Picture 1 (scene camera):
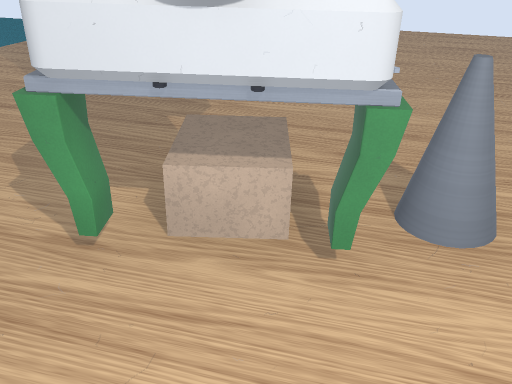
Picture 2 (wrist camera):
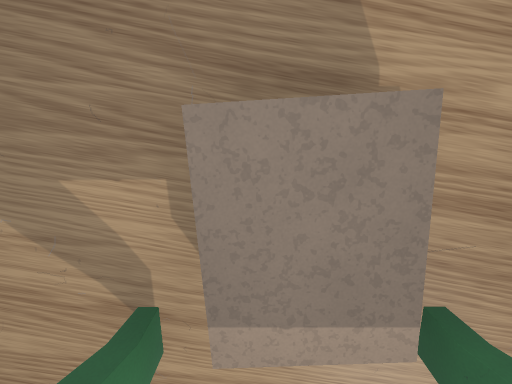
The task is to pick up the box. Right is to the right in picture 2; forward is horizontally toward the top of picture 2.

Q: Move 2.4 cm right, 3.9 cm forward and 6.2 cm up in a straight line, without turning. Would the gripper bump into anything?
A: No.
